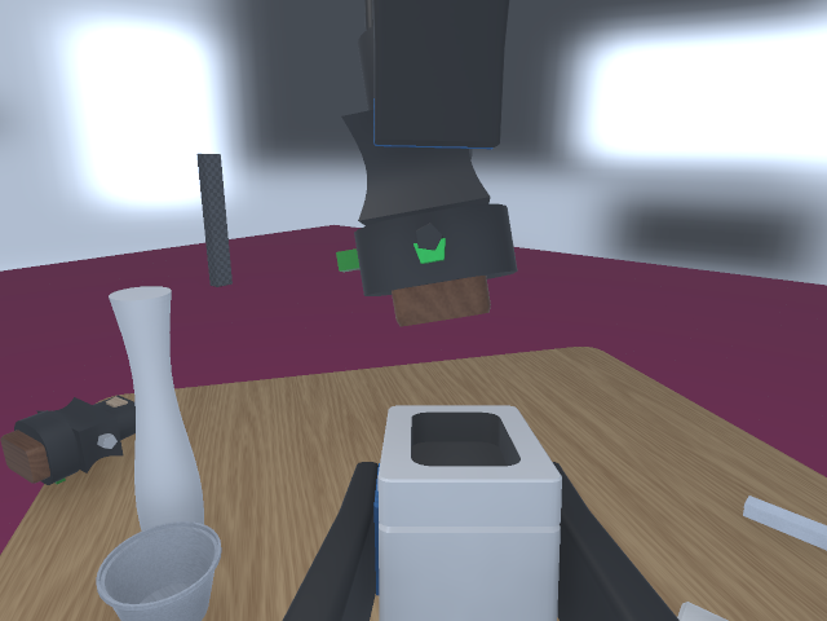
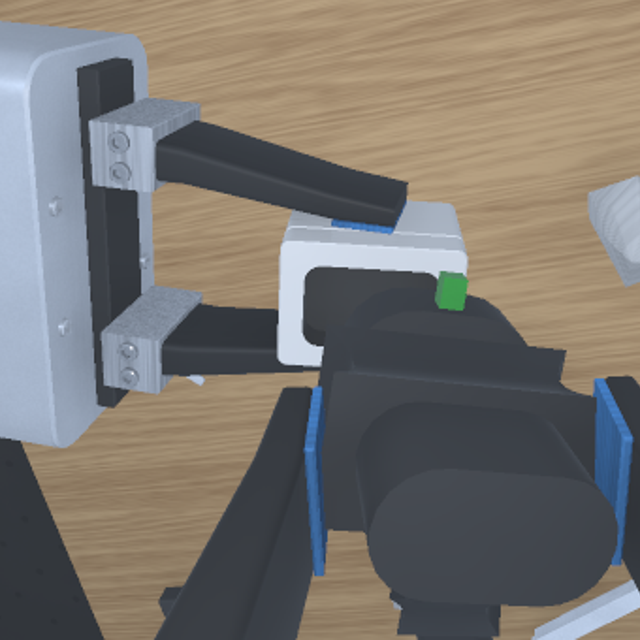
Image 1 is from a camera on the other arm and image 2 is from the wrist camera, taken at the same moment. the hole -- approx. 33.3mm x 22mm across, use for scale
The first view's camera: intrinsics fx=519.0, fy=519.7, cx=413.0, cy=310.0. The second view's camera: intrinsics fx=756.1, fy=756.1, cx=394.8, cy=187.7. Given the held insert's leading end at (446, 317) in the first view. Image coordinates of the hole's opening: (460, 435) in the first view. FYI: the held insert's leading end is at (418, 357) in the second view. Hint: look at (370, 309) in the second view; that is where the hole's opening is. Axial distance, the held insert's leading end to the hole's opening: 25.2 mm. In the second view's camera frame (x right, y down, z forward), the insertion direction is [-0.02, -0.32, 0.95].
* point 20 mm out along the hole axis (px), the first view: (461, 347)
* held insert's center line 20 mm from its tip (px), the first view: (433, 234)
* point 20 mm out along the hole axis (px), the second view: (369, 352)
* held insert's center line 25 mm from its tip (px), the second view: (441, 411)
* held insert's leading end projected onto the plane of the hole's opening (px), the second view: (413, 302)
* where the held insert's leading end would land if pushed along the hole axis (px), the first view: (445, 420)

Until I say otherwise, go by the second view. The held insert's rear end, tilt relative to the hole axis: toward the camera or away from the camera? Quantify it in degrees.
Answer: toward, 8.5 deg

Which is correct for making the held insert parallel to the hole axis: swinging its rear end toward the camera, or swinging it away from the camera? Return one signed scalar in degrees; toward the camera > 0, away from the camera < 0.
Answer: -8.5

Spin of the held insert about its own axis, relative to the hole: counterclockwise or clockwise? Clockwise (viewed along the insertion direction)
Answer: clockwise

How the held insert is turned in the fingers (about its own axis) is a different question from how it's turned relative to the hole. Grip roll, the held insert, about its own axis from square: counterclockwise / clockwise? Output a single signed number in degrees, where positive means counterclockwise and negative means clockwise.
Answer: -11.0

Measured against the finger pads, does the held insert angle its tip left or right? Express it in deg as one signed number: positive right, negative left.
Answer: -7.1

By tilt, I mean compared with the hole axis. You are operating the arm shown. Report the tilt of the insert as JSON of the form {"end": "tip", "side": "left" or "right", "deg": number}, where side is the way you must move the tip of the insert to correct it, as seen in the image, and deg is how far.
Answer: {"end": "tip", "side": "right", "deg": 7.1}

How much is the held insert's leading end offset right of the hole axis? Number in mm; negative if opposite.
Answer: +10

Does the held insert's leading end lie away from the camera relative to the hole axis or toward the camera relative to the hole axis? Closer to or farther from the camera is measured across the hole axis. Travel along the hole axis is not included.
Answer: toward

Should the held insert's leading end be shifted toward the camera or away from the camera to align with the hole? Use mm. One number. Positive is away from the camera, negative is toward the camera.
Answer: +2

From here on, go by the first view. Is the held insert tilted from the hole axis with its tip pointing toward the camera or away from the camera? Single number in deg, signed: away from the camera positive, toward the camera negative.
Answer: -5.6

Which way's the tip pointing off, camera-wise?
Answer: Toward the camera.
